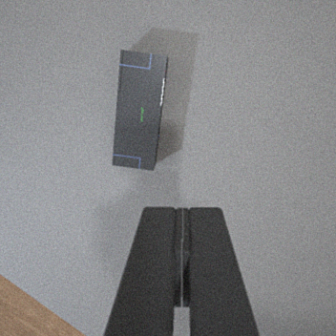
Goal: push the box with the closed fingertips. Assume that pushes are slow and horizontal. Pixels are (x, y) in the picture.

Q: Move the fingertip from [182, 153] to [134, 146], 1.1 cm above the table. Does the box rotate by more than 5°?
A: Yes.
